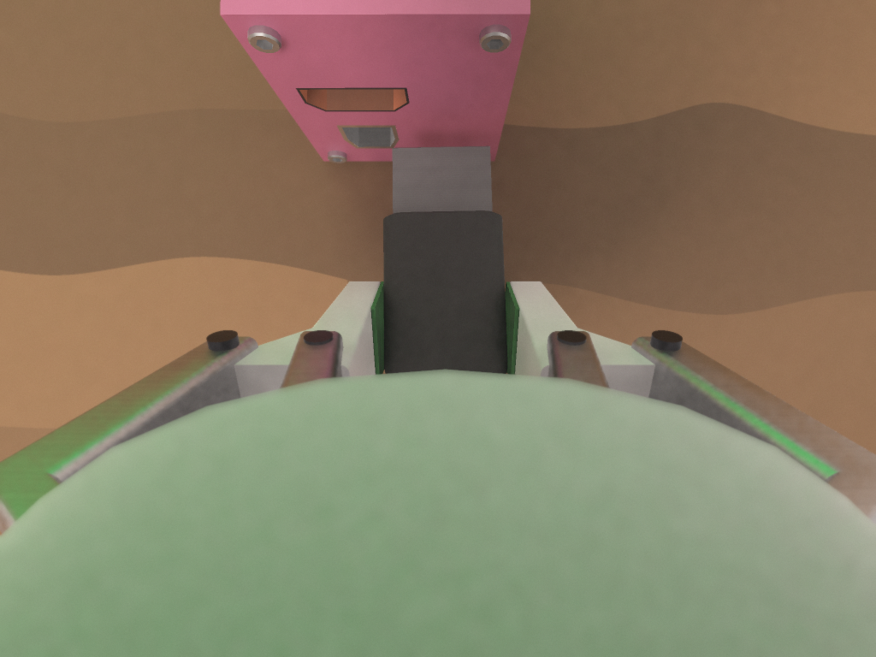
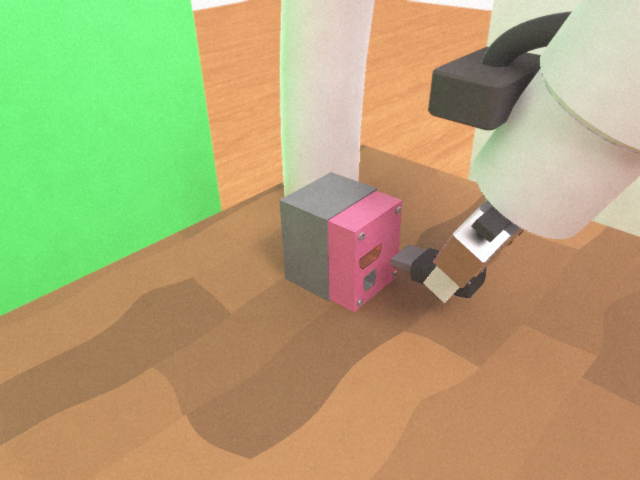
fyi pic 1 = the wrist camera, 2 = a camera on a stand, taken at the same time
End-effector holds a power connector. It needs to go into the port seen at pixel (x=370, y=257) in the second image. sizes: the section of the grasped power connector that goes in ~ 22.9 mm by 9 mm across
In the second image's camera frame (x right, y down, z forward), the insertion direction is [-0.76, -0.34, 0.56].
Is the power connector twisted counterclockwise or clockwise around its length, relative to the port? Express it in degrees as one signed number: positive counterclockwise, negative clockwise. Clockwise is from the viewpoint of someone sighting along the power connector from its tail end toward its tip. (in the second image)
-1
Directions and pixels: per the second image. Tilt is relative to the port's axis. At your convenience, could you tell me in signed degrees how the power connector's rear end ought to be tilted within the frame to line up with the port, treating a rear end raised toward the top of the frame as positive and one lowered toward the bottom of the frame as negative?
-5°
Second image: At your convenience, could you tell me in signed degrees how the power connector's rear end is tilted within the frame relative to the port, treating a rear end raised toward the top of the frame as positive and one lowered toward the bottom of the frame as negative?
+5°
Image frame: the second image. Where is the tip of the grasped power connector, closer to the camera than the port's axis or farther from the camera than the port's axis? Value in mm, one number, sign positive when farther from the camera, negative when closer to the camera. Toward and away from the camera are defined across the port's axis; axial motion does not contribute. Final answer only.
+18.8
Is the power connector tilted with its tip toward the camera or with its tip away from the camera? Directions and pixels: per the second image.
It's tilted 2° with its tip away from the camera.
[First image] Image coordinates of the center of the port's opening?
x=356, y=100
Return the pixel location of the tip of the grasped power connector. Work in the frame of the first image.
x=441, y=155
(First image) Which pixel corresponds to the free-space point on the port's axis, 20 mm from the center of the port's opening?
x=355, y=185
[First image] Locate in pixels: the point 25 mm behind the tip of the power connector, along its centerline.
x=443, y=255
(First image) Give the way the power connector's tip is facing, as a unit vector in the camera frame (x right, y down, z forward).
[-0.02, -0.99, 0.12]
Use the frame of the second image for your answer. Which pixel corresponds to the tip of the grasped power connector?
x=399, y=256
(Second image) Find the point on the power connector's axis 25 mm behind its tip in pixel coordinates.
x=431, y=267
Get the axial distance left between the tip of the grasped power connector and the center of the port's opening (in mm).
10.7
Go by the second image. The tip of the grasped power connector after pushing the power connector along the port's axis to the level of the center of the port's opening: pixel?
x=386, y=251
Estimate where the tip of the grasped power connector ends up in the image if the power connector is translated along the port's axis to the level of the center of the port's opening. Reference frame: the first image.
x=441, y=112
